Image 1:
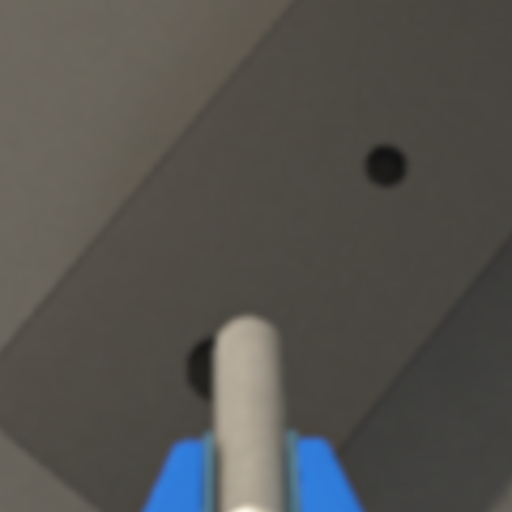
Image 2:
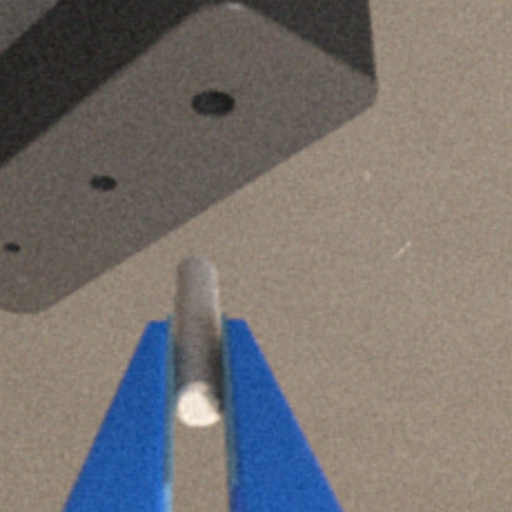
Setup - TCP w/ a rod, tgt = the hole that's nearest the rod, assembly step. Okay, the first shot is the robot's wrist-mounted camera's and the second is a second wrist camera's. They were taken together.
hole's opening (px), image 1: (219, 368)
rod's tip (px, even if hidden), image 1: (249, 343)
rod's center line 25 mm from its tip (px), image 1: (252, 485)
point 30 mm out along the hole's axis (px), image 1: (221, 343)
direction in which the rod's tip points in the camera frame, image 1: [-0.01, -0.44, 0.90]
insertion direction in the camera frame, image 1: [-0.02, 0.12, 0.99]
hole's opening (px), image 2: (212, 105)
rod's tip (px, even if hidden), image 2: (195, 272)
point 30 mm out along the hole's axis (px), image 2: (213, 271)
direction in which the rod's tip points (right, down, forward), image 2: [-0.01, -0.44, 0.90]
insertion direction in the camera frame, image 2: [0.00, -0.86, 0.51]
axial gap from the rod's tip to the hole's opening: 30.1 mm
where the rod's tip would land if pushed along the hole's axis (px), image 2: (196, 105)
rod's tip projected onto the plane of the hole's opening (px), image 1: (243, 369)
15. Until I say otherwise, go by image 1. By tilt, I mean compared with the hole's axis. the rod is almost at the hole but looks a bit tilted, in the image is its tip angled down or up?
its tip is angled up.
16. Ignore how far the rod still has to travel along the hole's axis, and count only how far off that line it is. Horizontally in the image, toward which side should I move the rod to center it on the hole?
The left.
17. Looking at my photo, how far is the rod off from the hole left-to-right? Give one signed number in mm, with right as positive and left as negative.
+2.6 mm
